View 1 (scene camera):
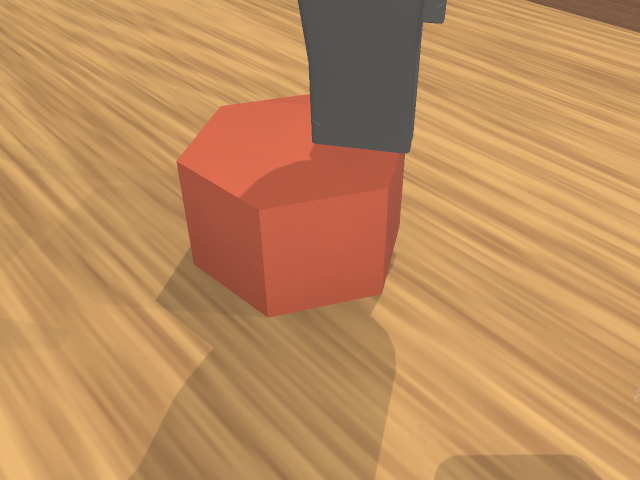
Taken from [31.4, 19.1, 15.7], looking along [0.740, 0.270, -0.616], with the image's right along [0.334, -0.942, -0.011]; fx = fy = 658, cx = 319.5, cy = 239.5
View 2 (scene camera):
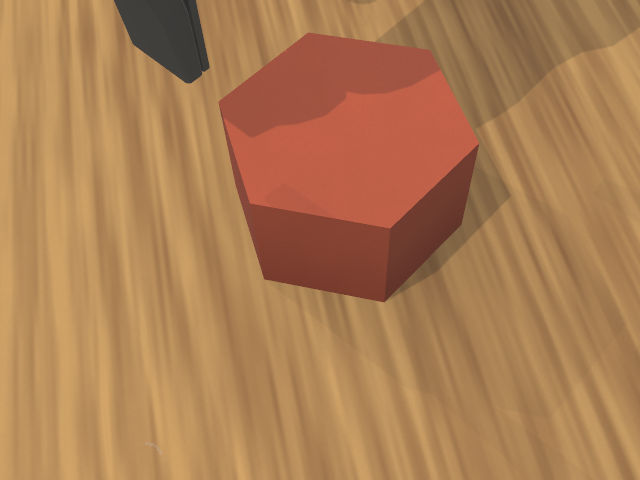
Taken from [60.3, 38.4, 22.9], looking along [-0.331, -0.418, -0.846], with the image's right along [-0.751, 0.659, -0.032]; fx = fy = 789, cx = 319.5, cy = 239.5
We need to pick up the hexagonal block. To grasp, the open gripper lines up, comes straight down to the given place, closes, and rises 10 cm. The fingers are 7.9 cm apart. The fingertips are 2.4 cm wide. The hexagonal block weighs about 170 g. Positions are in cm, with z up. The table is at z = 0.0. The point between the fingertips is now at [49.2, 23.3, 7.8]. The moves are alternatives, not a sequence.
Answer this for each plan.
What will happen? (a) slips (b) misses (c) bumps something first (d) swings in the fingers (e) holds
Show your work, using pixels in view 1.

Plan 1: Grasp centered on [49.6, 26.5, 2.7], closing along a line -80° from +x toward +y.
Open fingertips: [193, 178] and [410, 196]
Their height above the table: 2.7 cm
Way in: clear.
The fingers overlap it by 1.8 cm from their tips.
Width at the pads: 7.1 cm
Once gripped, the pads press on it head-on.
Weight: about 170 g
Center of mass: [298, 196], 0.1 cm horizontally from the middle of where it's gripped
The pads can hold that.
Answer: e

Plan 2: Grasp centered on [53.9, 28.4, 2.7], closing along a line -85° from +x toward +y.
Open fingertips: [203, 115] and [386, 135]
Their height above the table: 2.7 cm
Way in: clear.
The fingers overlap it by 1.7 cm from their tips.
They meet a corner or a slope.
That's too steep for friction to hold.
Answer: a
